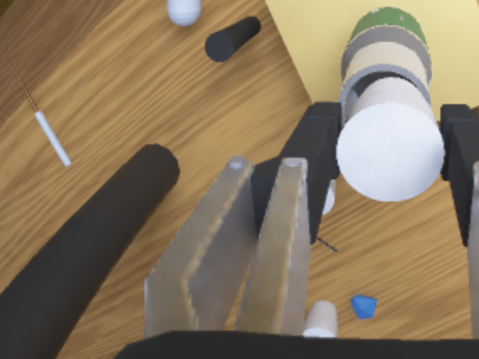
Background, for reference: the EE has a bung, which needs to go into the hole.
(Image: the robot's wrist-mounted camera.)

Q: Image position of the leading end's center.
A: (391, 109)
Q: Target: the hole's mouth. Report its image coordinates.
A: (384, 109)
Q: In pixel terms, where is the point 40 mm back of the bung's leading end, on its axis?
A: (390, 147)
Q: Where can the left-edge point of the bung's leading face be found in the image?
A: (358, 108)
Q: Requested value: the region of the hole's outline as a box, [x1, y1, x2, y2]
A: [344, 71, 424, 146]
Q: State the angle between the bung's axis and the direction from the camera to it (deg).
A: 18.8 degrees
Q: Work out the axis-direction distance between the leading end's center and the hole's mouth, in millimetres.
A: 8 mm
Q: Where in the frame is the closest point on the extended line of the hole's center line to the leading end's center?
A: (383, 116)
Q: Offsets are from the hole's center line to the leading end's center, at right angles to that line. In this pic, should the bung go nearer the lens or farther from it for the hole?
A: Farther
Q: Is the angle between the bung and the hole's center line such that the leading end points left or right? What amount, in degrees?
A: Right, 0.3 degrees
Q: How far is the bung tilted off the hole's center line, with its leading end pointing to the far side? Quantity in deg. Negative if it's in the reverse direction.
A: 0.1
